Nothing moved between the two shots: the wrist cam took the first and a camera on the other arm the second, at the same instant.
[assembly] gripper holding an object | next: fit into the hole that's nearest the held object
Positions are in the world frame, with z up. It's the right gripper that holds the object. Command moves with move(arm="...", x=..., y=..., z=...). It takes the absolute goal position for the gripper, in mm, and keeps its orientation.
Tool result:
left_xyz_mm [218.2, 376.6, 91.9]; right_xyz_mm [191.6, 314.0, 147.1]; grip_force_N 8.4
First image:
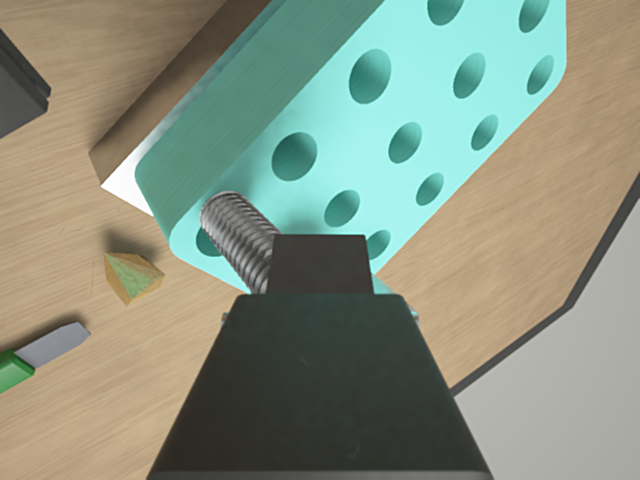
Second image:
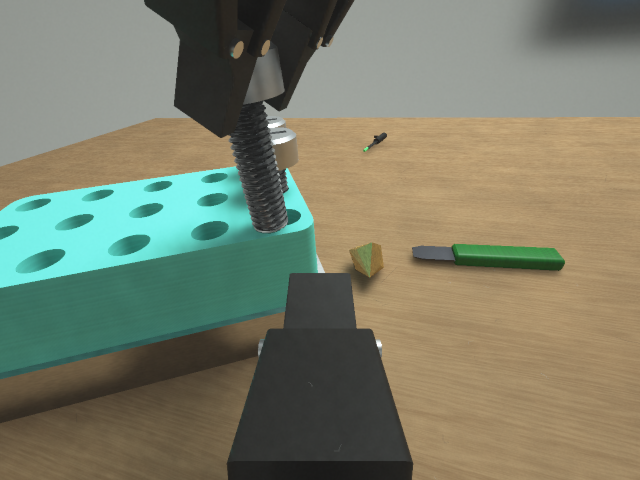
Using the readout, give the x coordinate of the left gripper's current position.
218.2 mm
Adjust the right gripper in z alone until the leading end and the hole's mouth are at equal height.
move(arm="right", x=191.6, y=314.0, z=146.4)
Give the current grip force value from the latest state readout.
8.4 N
